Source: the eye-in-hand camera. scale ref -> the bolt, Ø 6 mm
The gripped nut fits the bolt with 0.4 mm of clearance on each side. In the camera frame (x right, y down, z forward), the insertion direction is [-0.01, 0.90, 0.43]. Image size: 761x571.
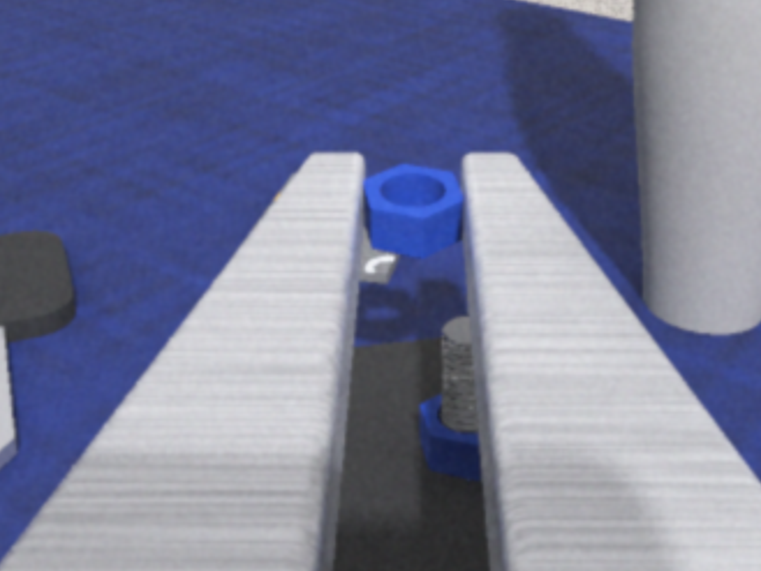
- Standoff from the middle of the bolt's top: 10.5 mm
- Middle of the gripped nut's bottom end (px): [412, 231]
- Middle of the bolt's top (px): [469, 329]
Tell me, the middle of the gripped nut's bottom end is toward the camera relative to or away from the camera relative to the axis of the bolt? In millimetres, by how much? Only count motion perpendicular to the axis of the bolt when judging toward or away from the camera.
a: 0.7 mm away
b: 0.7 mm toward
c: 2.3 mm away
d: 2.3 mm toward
c
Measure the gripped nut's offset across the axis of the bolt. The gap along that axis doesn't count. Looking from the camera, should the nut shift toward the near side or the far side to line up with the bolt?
Near side
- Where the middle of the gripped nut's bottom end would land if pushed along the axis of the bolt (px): [412, 317]
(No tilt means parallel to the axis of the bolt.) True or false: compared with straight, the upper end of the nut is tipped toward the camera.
True
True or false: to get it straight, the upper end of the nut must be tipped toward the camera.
False
